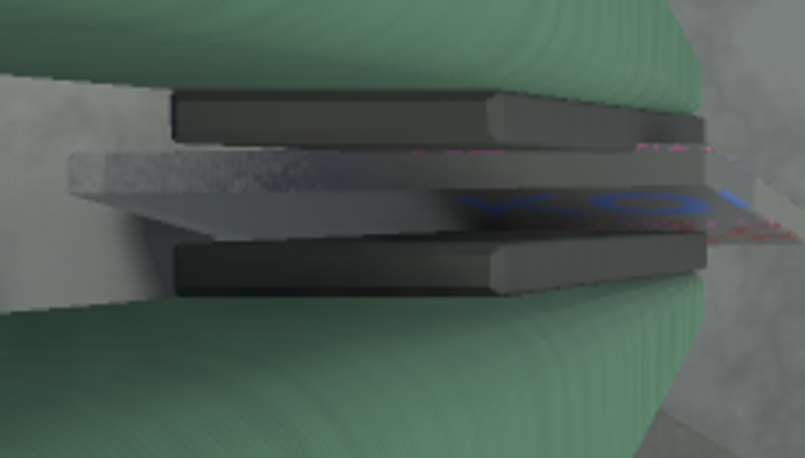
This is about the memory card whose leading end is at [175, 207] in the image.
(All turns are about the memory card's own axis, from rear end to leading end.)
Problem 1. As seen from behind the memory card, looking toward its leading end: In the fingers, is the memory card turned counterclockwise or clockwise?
Clockwise
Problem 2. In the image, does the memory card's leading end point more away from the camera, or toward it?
Away
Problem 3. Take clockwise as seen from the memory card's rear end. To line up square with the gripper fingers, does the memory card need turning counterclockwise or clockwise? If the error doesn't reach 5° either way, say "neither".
Counterclockwise
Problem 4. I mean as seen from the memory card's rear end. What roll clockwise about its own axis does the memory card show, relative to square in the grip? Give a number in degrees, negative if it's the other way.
8
